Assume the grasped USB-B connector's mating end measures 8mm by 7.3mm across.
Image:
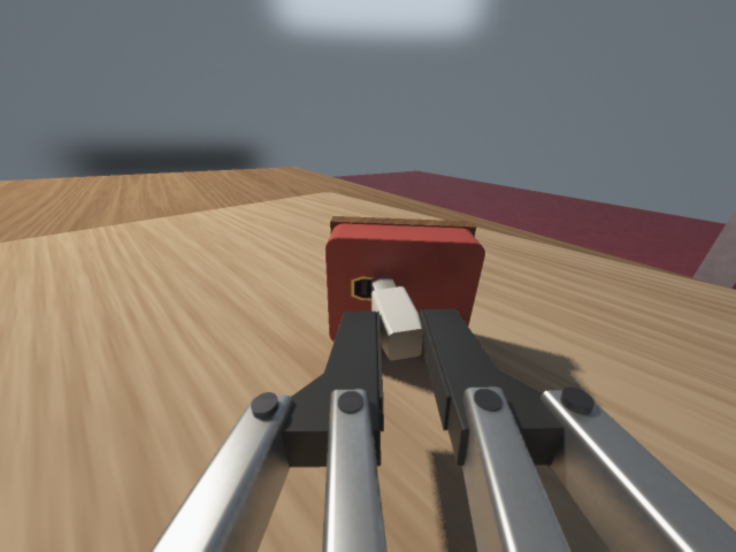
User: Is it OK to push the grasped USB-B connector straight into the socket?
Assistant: No. Tilt the grasped USB-B connector's rear end 13° to the left and 3° nearer to the camera, pivoting on its tip. Turn it 3° clockwise, as seen from its rear end. Shift the grasped USB-B connector 6 mm to the left and 3 mm further from the camera. Then guide it straight in.
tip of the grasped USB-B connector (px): (380, 284)
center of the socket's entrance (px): (364, 288)
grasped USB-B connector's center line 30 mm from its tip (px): (403, 338)
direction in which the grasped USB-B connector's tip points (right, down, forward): [-0.18, -0.50, 0.85]
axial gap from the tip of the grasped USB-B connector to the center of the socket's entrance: 1 mm
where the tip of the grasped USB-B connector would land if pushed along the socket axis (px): (380, 282)
